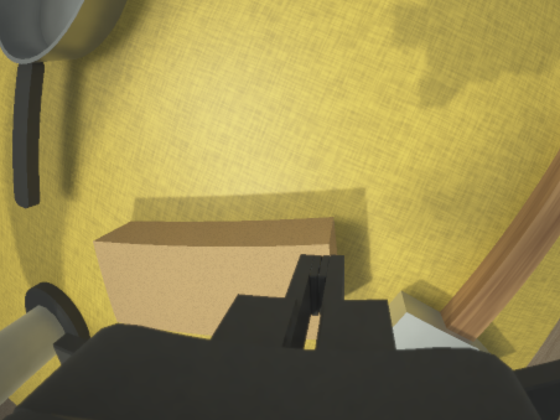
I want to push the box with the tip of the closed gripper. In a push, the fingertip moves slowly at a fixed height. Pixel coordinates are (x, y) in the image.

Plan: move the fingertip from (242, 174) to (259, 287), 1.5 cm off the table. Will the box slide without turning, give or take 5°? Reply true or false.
false
